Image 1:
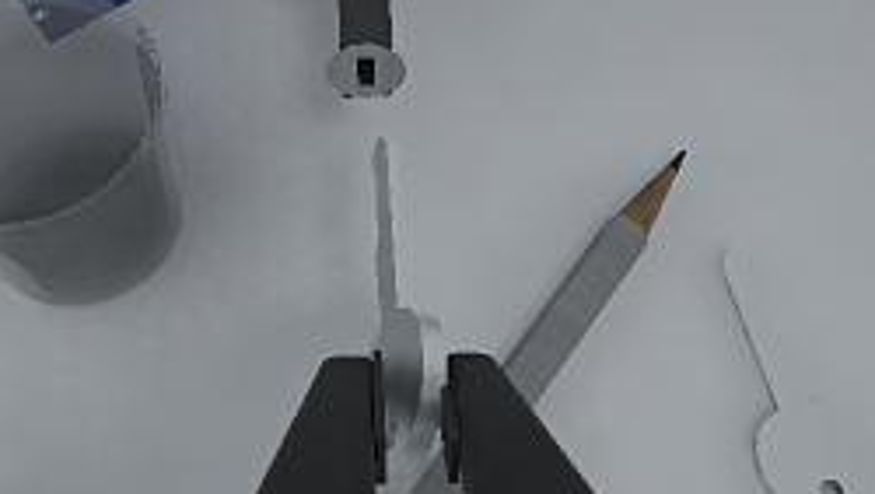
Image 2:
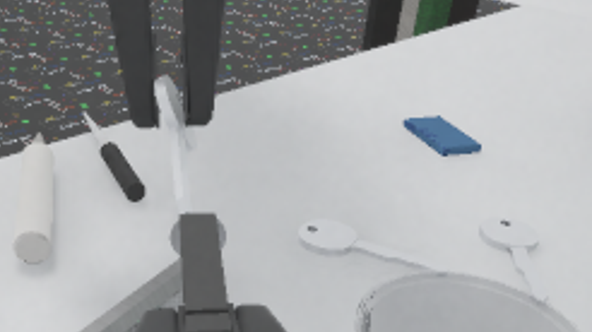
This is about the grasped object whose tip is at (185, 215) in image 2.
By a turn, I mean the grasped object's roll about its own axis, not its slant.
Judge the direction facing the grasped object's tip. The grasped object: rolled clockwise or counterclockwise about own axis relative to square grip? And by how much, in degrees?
counterclockwise, 23°
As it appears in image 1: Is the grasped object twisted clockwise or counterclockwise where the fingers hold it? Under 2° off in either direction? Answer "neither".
clockwise
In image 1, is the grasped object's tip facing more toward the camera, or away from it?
away
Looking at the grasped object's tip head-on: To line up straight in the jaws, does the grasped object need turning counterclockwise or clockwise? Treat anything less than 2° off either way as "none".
clockwise
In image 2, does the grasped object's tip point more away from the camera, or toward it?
toward
